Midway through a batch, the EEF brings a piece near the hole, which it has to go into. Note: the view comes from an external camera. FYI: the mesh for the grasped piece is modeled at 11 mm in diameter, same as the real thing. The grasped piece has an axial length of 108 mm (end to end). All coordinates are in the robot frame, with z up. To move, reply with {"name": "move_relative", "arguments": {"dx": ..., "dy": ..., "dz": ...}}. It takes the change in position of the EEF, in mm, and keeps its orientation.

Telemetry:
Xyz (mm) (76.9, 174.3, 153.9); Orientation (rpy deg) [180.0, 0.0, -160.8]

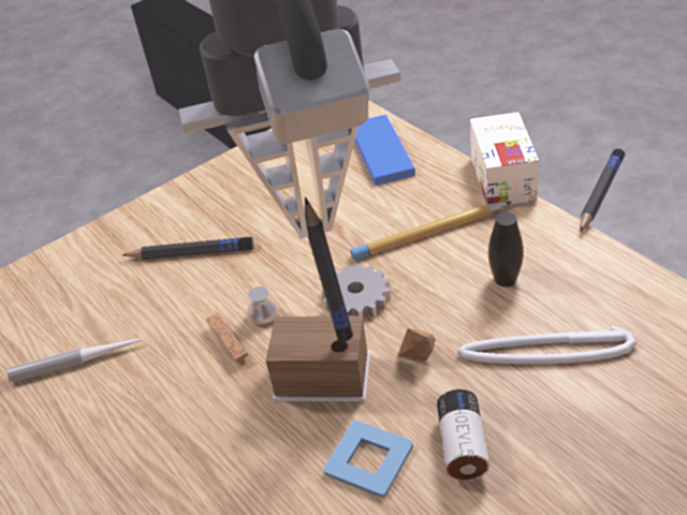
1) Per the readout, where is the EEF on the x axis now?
76.9 mm

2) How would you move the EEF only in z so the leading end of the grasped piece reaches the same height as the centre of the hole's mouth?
{"name": "move_relative", "arguments": {"dx": 0.0, "dy": 0.0, "dz": -5.8}}

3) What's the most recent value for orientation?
[180.0, 0.0, -160.8]

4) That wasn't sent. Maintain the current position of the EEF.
{"name": "move_relative", "arguments": {"dx": 0.0, "dy": 0.0, "dz": 0.0}}
